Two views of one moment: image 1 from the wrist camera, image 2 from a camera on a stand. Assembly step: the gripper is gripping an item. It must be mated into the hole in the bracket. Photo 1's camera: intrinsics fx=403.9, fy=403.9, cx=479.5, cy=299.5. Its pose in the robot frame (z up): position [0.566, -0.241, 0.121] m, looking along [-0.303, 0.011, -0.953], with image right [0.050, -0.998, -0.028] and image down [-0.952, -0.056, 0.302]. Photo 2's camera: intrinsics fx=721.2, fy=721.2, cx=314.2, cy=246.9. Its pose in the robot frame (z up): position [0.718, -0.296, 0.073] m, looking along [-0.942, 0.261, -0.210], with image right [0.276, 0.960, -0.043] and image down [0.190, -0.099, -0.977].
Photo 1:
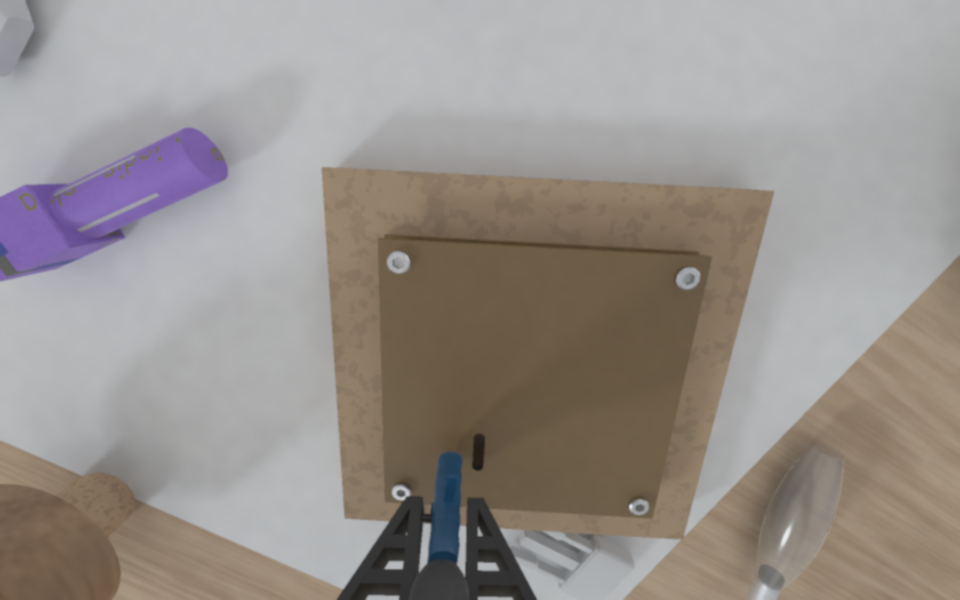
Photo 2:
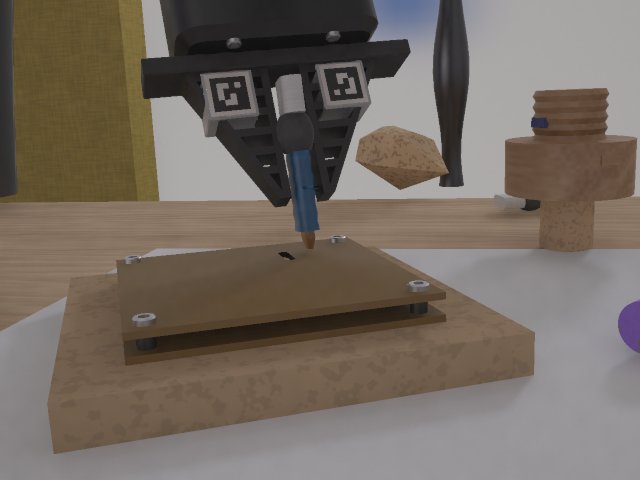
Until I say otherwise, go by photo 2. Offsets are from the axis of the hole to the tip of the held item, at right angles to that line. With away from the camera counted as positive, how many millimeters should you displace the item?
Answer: -3.0 mm
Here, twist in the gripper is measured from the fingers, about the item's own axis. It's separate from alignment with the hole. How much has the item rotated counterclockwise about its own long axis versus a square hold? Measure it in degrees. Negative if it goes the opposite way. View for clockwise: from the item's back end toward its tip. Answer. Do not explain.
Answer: -6
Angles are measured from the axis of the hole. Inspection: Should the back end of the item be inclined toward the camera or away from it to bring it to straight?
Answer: The back end should be inclined 8° toward the camera.
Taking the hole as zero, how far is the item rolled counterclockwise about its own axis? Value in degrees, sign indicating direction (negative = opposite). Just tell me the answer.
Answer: -5
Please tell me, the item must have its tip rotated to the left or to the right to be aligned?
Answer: To the left.
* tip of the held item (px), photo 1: (449, 457)
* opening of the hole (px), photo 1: (478, 452)
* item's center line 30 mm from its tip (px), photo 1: (442, 561)
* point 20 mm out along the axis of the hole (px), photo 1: (476, 505)
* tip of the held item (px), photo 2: (309, 248)
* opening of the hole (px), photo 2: (286, 255)
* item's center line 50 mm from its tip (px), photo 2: (290, 101)
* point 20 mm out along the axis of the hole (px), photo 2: (283, 197)
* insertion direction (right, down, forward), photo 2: [0.04, 0.98, 0.21]
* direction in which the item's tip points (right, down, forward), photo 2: [0.13, 0.99, 0.08]
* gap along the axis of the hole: 1.6 mm
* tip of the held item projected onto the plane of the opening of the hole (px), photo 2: (309, 252)
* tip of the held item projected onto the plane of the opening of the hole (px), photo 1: (450, 453)
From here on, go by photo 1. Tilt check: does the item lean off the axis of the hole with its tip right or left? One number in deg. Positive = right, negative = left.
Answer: -3
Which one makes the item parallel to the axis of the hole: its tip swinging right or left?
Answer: right
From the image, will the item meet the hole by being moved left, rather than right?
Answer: No
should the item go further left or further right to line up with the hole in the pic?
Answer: further right
